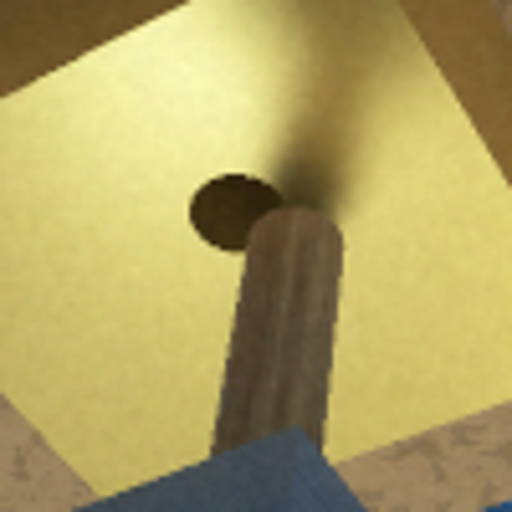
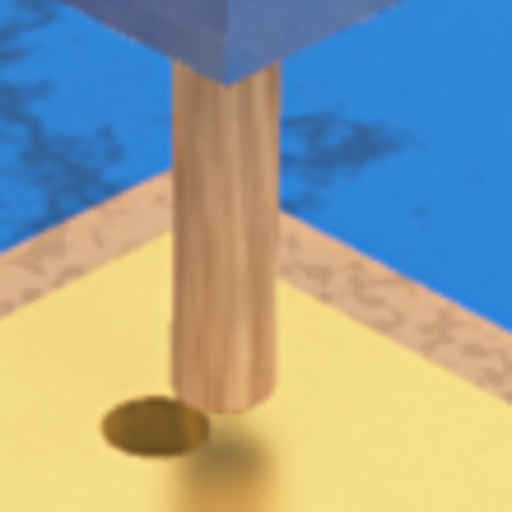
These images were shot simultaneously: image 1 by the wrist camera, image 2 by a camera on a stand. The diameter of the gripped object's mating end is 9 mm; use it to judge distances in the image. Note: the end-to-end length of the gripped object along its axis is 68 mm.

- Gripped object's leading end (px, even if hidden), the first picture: (297,239)
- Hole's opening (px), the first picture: (238,215)
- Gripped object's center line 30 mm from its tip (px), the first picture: (264,473)
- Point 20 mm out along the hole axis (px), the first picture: (210,356)
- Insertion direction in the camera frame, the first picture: [0.00, -0.72, 0.69]
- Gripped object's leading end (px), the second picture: (223,392)
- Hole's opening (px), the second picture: (155,427)
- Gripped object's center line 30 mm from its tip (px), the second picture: (226,87)
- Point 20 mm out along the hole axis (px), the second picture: (155,228)
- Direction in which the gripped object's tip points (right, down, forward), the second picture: [-0.04, 0.85, 0.53]
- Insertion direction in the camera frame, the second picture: [-0.04, 0.85, 0.53]
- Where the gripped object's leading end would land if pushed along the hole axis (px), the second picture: (223,420)
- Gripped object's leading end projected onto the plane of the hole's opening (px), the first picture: (300,220)
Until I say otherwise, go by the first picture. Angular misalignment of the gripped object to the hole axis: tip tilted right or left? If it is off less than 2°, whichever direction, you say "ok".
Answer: ok
